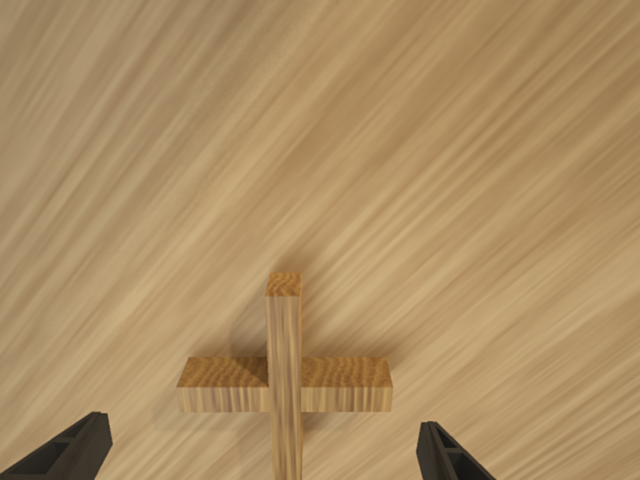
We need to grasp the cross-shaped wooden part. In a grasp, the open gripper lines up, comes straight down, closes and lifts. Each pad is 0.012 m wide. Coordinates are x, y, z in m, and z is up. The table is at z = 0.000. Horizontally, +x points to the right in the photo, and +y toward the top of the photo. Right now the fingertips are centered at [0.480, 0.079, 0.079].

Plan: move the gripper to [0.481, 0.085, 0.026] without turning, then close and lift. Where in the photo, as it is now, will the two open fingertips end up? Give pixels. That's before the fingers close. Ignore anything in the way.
[169, 313] and [394, 321]

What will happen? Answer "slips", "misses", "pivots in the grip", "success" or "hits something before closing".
misses

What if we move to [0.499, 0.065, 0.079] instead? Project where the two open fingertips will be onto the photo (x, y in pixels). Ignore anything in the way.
[182, 460] and [475, 468]

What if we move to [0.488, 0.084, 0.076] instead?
[140, 406] and [442, 415]
